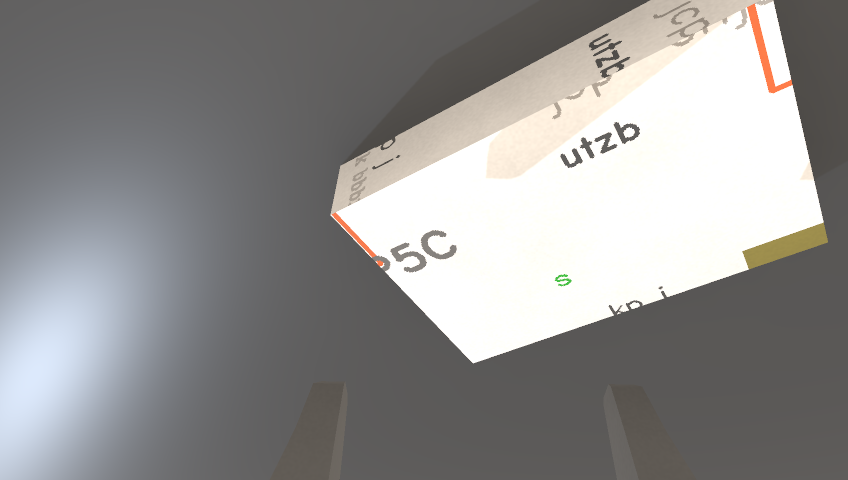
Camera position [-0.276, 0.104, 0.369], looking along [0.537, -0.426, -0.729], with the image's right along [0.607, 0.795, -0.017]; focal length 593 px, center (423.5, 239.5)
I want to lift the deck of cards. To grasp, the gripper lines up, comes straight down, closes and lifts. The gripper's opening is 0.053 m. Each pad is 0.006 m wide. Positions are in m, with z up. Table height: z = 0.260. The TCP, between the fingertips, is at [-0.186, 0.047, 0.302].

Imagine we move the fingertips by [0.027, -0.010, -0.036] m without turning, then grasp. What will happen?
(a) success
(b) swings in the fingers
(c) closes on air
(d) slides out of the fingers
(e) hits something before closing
d

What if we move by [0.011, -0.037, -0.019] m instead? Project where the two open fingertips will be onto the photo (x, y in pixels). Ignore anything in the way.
[279, 391] and [480, 393]

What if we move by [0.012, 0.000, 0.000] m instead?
[383, 412] and [629, 415]
